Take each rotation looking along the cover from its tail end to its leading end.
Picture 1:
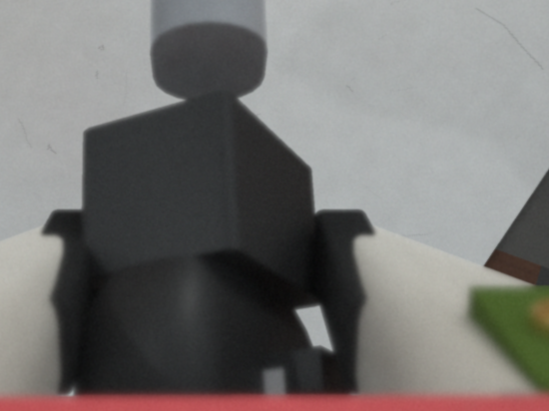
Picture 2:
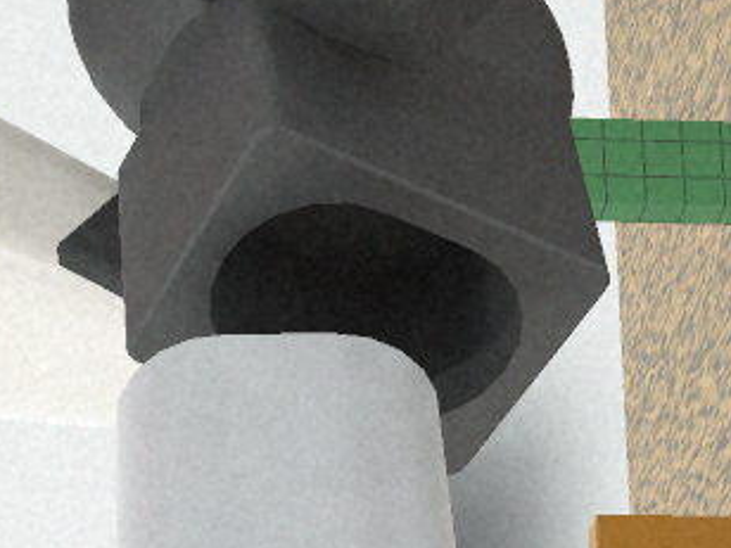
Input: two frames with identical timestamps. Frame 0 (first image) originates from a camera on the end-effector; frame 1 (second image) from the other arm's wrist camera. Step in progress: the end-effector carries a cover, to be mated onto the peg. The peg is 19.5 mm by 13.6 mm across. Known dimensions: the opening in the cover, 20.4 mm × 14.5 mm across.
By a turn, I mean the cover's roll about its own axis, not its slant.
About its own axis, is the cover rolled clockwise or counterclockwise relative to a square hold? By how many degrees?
counterclockwise, 28°
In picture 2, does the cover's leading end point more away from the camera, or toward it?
toward
